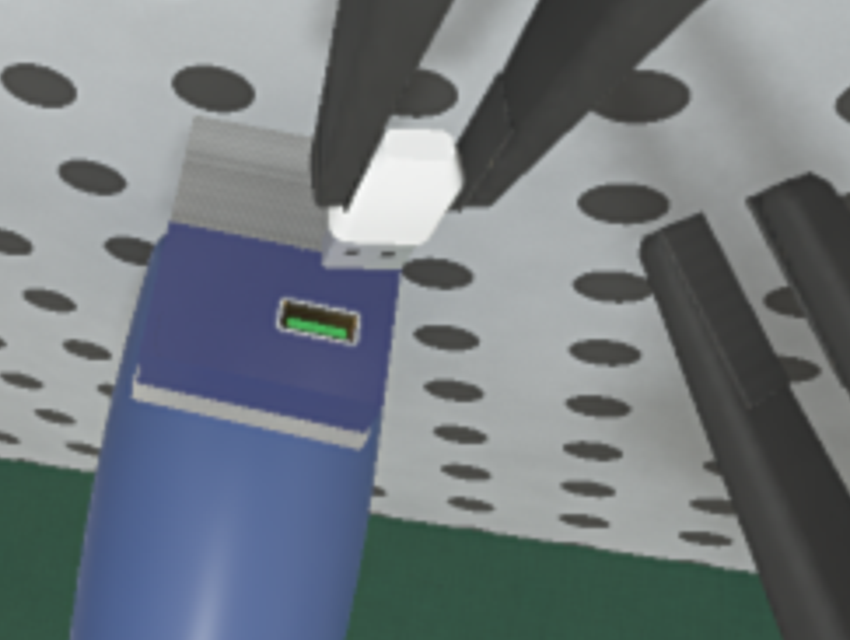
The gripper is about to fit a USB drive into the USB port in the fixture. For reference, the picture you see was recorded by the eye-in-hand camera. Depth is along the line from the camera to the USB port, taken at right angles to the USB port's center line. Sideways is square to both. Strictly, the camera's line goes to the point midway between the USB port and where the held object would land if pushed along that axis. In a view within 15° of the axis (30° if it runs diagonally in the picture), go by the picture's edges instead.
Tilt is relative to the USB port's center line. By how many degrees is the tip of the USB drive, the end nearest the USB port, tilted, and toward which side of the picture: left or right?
1.6° to the left

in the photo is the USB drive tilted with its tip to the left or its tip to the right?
left

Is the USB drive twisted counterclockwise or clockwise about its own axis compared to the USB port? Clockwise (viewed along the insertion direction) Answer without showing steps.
counterclockwise

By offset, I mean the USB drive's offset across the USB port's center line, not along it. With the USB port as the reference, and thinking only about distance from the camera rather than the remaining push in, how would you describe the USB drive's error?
Further from the camera than the target

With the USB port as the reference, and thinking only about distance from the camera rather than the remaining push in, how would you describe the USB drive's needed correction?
Closer to the camera
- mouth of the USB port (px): [318, 321]
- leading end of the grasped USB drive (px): [360, 255]
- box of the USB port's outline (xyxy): [278, 300, 358, 342]
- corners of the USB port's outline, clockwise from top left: [283, 300], [358, 315], [354, 342], [278, 327]
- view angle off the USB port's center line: 23.5 degrees
